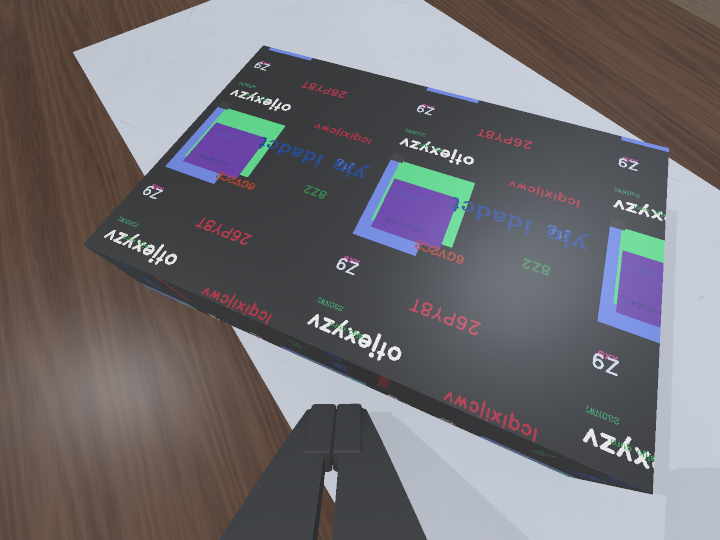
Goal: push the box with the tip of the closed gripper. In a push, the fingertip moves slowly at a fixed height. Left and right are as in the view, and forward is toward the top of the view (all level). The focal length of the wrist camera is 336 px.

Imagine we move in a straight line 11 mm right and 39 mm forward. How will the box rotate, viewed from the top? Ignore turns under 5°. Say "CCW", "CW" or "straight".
straight

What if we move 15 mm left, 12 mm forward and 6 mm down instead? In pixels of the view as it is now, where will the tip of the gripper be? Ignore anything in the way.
(296, 376)
